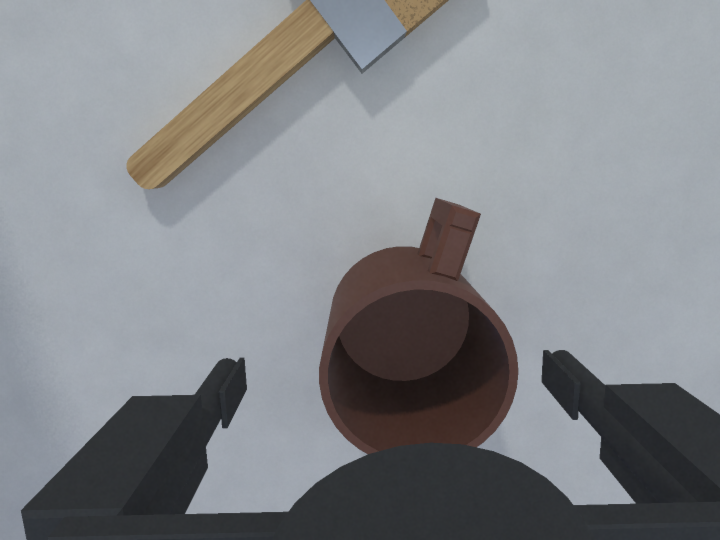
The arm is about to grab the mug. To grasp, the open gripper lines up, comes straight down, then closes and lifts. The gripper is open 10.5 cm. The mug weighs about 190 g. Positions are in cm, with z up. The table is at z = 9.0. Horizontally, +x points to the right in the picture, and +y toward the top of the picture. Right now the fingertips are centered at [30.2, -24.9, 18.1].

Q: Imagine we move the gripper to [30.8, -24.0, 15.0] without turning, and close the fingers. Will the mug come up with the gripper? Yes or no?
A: Yes
